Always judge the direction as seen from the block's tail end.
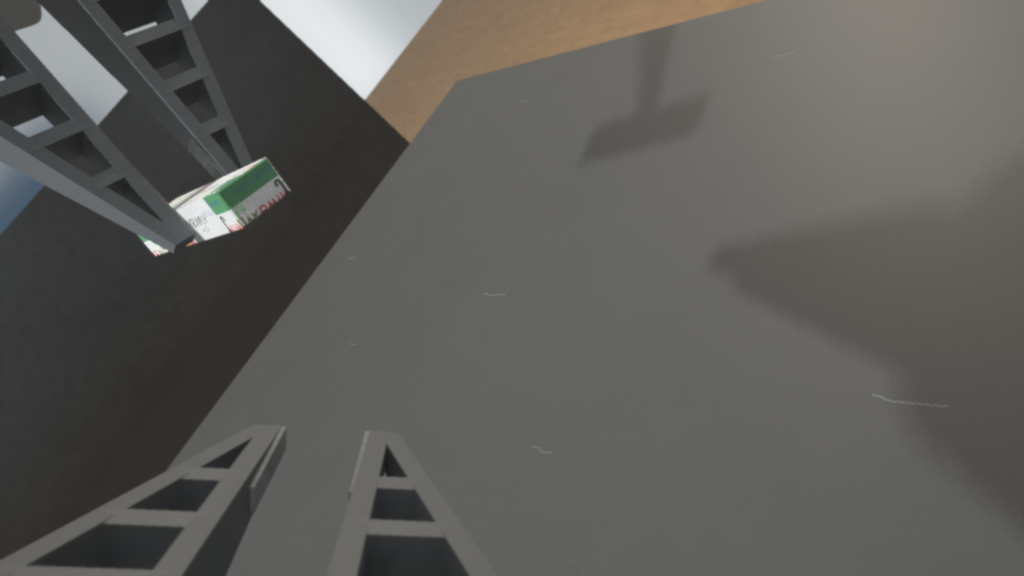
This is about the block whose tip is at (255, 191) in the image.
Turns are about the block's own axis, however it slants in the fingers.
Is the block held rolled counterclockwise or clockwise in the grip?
Clockwise
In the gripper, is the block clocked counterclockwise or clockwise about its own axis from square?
Clockwise
